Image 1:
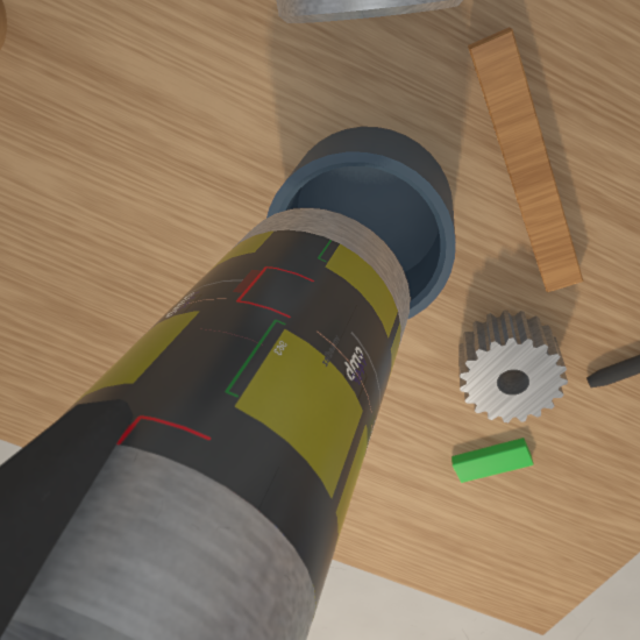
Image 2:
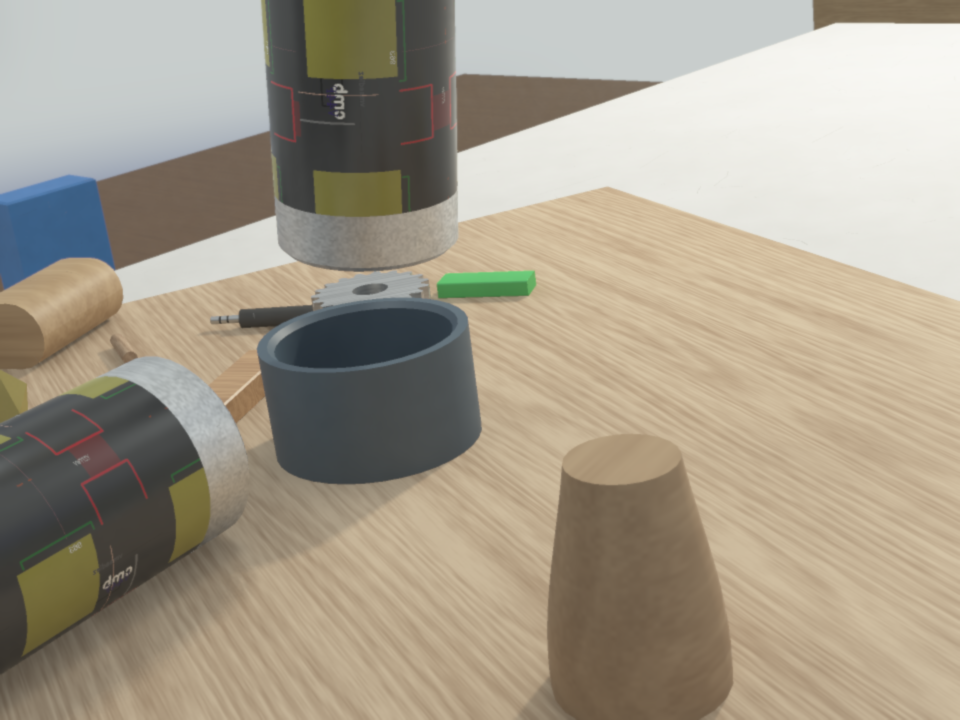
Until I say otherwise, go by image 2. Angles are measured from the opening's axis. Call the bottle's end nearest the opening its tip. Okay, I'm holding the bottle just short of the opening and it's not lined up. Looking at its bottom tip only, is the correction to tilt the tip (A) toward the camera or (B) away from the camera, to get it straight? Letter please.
A
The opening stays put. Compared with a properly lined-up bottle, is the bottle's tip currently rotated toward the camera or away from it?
The tip is rotated 4° away from the camera.
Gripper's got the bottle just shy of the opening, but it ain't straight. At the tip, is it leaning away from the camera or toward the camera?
Away
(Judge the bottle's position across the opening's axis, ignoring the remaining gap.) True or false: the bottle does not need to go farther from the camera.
False
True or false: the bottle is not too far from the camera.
True
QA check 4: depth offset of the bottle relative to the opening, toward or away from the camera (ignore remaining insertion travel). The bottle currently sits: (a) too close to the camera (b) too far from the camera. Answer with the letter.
a
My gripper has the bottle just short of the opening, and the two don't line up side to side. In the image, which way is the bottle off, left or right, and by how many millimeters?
Right, 6 mm
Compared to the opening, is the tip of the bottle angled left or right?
Left.
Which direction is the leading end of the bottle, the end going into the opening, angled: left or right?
left
